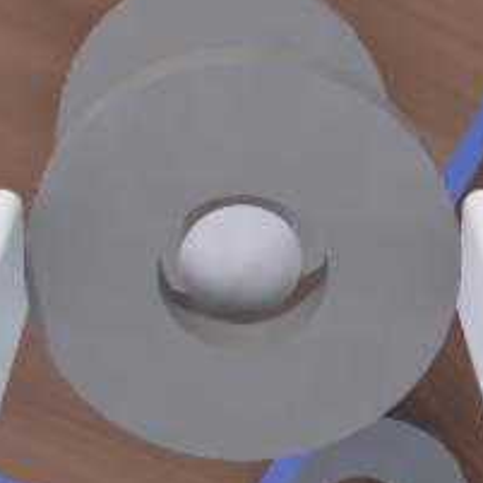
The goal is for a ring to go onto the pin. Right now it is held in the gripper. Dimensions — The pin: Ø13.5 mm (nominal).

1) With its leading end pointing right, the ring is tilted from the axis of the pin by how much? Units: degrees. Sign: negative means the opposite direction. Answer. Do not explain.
+3

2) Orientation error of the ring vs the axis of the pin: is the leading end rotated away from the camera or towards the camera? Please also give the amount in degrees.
towards, 1°

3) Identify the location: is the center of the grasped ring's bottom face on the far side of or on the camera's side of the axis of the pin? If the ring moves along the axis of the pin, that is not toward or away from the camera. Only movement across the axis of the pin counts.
camera's side

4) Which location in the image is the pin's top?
(240, 262)

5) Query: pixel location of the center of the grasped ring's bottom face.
(242, 250)

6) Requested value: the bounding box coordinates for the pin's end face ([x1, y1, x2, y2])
[179, 205, 301, 318]

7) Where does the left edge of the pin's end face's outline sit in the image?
(179, 271)

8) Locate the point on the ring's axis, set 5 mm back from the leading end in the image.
(242, 270)

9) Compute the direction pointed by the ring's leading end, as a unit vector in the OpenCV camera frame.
[0.00, -0.43, 0.90]

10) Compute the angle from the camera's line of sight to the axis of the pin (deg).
23°

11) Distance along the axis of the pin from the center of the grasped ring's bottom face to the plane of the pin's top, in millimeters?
2.6 mm

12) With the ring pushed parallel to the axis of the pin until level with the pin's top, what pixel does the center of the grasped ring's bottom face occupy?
(241, 241)
